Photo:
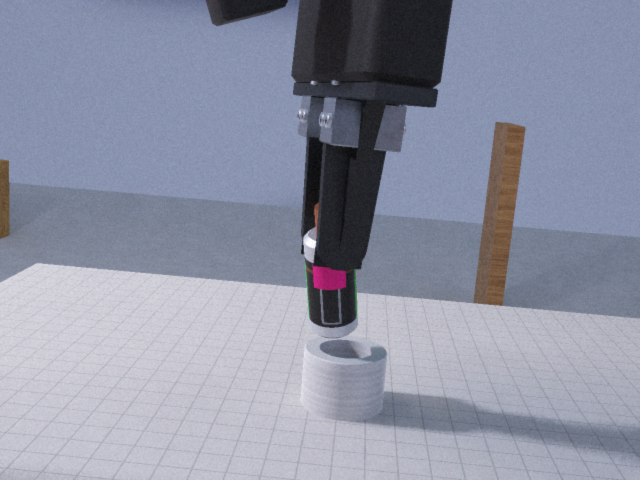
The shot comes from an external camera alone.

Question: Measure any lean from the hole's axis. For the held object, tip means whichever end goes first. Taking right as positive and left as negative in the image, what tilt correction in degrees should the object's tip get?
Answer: -6°
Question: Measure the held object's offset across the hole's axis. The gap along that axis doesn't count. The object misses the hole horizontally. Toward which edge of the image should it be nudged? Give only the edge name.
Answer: right
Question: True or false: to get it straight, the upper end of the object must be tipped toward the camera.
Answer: False
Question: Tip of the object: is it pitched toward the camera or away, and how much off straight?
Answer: Away, 16°
